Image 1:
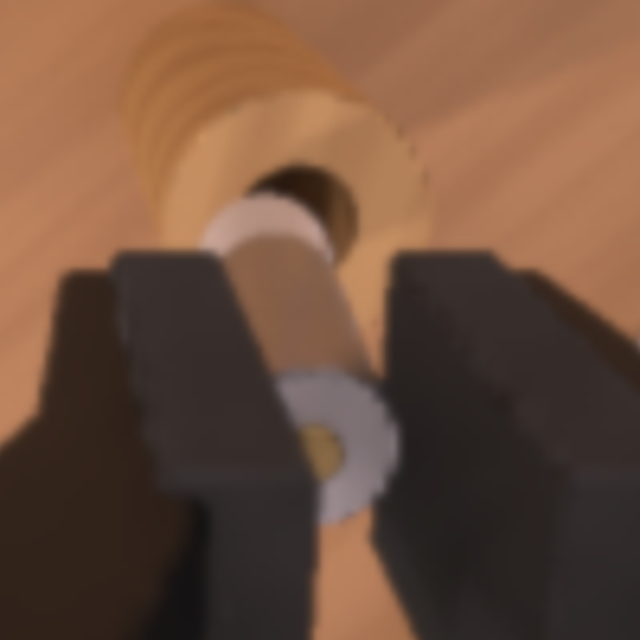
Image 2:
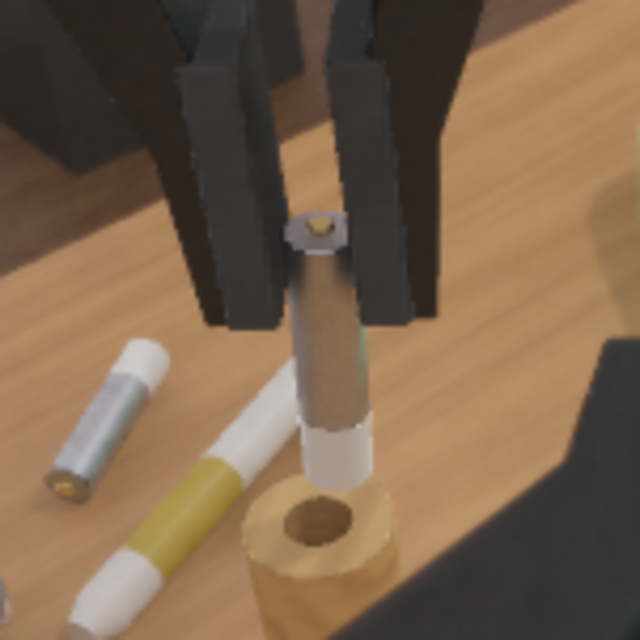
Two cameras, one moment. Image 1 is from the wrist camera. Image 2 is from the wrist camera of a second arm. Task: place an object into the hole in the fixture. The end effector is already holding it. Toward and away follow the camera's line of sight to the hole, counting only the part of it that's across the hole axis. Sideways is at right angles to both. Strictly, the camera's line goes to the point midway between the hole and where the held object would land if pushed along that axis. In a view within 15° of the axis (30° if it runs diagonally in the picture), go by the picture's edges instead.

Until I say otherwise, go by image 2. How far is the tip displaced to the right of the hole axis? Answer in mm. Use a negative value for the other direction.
4.5

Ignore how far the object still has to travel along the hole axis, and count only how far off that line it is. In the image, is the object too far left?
No

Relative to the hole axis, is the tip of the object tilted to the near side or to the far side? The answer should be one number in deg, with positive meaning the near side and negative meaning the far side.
1
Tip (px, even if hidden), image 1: [262, 256]
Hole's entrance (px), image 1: [297, 224]
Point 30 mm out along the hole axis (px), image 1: [358, 319]
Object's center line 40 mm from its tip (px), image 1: [306, 426]
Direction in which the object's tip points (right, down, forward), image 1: [0.06, -0.33, 0.94]
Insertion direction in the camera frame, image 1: [0.00, -0.31, 0.95]
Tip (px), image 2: [339, 469]
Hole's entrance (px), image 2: [318, 521]
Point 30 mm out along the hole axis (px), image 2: [292, 376]
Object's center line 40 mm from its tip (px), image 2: [322, 254]
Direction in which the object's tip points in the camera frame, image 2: [-0.06, 0.75, 0.66]
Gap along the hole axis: 10.9 mm
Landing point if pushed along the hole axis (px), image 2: [347, 519]
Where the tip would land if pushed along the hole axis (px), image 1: [245, 225]

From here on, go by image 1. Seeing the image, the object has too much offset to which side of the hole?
The left

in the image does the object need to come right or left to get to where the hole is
right
